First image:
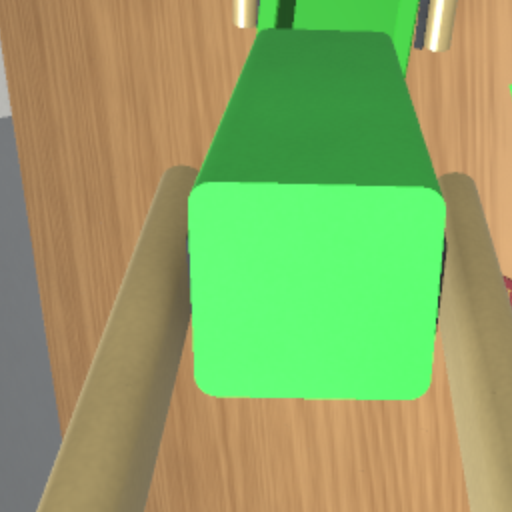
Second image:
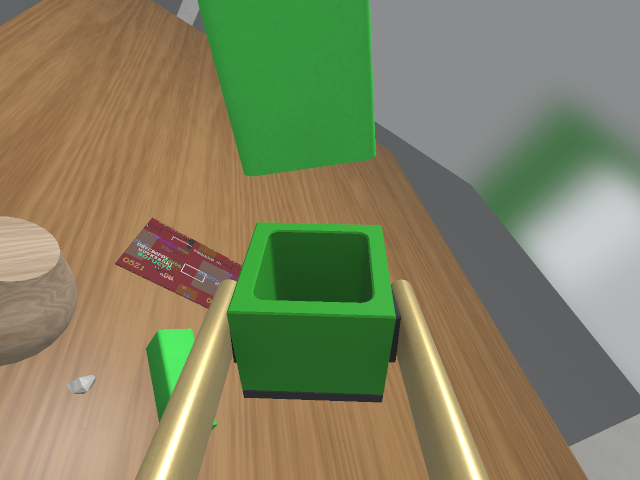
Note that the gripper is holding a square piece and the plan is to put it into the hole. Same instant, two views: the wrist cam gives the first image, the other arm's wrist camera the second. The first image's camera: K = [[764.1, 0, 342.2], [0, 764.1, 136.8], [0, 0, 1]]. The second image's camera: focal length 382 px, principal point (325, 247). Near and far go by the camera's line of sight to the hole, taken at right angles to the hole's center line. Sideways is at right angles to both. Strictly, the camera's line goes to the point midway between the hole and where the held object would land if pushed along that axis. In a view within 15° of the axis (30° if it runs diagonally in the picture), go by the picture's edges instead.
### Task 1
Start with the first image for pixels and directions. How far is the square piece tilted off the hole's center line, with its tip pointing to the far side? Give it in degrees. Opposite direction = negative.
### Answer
3.3
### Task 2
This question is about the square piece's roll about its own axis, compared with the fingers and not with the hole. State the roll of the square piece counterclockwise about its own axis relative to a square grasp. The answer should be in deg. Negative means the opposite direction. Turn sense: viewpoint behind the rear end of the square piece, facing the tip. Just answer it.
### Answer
0.0
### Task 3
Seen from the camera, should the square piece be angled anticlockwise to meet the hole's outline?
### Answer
No
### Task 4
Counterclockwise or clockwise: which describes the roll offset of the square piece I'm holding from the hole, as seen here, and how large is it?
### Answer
Counterclockwise, 6.4°.
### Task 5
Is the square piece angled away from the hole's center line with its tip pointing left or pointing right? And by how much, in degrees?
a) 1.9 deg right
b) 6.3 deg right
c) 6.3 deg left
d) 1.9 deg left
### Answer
c
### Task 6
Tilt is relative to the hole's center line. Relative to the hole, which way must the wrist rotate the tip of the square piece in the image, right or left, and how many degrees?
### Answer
Right, 6.3 degrees
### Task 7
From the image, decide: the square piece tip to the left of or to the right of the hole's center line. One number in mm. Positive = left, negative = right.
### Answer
-4.5
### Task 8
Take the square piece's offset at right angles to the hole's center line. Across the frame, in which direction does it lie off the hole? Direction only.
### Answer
right
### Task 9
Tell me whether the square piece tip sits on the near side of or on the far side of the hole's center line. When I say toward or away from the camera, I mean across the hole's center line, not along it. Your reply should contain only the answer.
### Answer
Far side
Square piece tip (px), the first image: (322, 96)
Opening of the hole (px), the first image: (335, 25)
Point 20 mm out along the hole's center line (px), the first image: (323, 45)
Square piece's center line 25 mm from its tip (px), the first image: (321, 138)
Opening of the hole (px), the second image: (315, 261)
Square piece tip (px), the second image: (307, 142)
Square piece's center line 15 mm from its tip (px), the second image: (297, 73)
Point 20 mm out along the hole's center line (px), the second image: (314, 192)
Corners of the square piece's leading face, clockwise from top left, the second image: (252, 130), (358, 114), (378, 158), (242, 178)
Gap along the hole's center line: 28.5 mm
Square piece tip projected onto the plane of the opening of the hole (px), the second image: (309, 242)
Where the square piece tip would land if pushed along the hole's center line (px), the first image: (338, 61)
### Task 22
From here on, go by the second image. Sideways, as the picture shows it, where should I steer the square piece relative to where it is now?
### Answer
Further right
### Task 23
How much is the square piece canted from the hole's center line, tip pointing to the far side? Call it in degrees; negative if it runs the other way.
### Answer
0.7
